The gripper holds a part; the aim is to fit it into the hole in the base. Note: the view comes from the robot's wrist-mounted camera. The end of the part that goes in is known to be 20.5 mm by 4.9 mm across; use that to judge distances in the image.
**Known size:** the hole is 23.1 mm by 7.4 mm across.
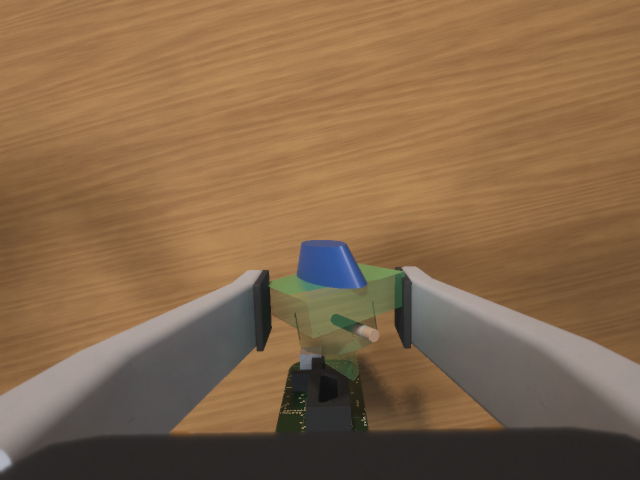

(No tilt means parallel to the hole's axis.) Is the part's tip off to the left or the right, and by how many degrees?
The right, 8°
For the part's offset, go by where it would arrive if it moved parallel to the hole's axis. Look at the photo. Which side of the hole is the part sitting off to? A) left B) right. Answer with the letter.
B
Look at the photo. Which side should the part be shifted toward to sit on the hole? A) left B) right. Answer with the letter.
A
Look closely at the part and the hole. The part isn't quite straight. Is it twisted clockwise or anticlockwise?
anticlockwise
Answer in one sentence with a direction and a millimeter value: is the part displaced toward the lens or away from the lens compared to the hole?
It is displaced 12 mm toward the lens.
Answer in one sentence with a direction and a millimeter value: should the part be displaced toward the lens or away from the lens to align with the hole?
It should be displaced 12 mm away from the lens.
